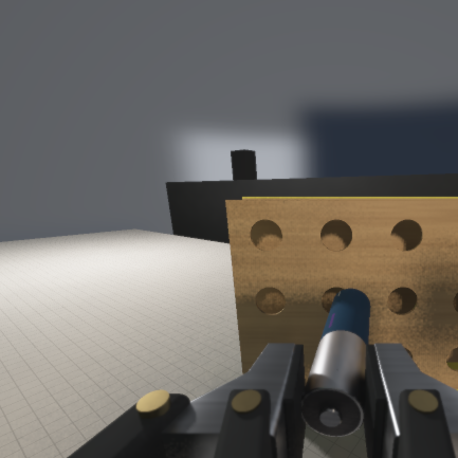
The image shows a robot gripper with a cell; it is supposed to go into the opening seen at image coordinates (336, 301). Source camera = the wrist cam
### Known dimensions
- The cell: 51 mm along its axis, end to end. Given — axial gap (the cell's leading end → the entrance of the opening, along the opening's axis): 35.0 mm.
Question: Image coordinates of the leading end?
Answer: (351, 305)
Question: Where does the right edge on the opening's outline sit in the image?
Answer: (351, 300)
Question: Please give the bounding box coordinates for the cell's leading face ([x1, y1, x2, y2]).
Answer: [333, 287, 370, 321]
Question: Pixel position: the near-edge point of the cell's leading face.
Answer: (350, 287)
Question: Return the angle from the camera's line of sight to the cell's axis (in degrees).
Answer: 28
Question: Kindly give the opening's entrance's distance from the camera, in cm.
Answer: 14.6 cm
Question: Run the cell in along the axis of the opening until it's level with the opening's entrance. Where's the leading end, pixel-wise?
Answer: (347, 277)
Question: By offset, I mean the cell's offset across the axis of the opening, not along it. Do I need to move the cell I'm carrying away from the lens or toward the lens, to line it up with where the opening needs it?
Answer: I need to move it away from the lens.
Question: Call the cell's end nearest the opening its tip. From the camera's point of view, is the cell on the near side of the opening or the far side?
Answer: The near side.
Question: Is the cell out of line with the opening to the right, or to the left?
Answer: right
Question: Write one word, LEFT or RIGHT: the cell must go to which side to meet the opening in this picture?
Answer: LEFT
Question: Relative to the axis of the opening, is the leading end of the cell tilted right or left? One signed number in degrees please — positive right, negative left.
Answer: 9
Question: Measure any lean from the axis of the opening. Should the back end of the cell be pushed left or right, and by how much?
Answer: Right, 9°
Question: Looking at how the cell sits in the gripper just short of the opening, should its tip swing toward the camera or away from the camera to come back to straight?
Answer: Its tip should swing 5° away from the camera.
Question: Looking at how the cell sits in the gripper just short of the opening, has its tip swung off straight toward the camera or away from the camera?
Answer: Its tip has swung 5° toward the camera.
